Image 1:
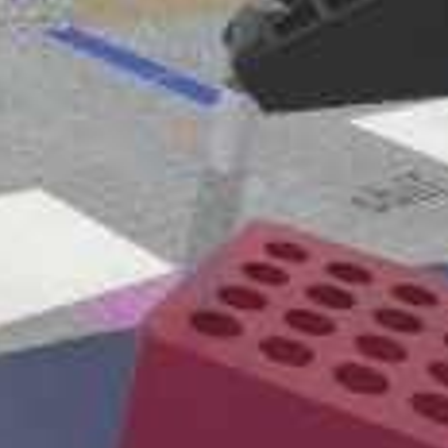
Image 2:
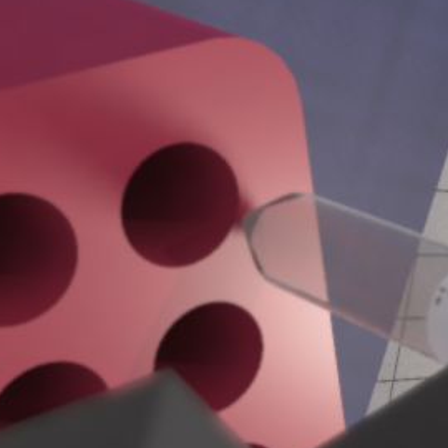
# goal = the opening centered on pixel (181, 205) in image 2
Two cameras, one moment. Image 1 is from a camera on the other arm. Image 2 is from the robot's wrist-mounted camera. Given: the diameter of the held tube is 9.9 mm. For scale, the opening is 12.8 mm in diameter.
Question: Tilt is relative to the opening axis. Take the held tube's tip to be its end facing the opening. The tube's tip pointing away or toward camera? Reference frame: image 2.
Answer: away
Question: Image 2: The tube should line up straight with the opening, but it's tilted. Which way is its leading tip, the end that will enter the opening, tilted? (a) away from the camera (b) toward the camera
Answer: a
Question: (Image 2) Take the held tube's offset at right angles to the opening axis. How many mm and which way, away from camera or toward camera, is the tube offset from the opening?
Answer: 8.0 mm away from the camera.
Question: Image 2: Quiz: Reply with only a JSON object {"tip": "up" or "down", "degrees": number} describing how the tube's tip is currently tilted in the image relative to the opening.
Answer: {"tip": "down", "degrees": 1.8}
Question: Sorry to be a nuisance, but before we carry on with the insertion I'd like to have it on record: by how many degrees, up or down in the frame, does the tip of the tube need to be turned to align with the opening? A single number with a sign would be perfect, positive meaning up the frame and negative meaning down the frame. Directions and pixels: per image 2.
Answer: +1.8°
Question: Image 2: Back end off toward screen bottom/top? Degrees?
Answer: Toward screen top, 1.8°
